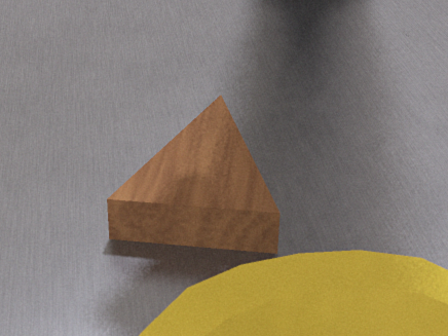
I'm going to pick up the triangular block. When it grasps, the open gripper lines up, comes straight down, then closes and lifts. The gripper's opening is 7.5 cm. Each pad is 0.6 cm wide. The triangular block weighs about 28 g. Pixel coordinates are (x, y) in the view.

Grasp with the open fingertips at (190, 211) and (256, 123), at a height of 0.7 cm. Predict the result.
A finger hits the triangular block on the way in.
